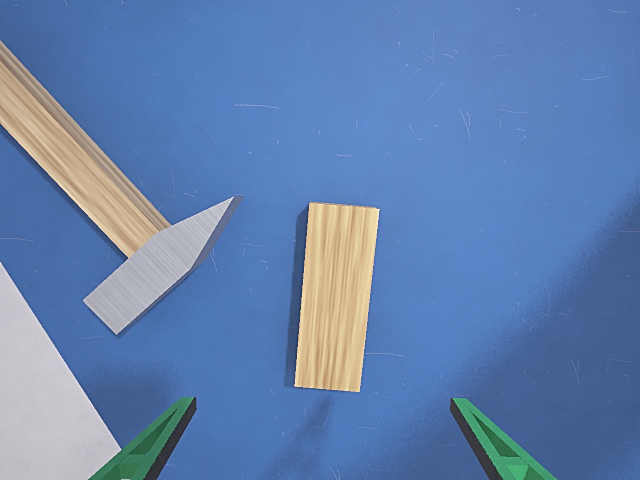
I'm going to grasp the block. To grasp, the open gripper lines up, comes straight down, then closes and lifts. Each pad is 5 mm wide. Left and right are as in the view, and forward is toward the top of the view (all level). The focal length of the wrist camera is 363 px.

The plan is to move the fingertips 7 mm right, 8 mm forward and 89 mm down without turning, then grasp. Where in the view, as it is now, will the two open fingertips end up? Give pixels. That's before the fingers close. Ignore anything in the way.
[260, 301] and [410, 302]

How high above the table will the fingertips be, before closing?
24 mm

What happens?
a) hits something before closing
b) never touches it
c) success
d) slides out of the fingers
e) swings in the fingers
b

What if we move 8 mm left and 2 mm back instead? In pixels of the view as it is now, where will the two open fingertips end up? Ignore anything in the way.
[174, 408] and [426, 409]

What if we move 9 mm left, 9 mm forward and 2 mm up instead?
[166, 382] and [425, 384]

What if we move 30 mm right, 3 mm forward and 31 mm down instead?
[290, 354] and [495, 355]

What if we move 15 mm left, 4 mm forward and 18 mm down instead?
[172, 368] and [395, 369]

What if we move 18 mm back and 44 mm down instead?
[230, 384] and [416, 385]

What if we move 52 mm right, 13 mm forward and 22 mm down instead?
[342, 342] and [563, 343]
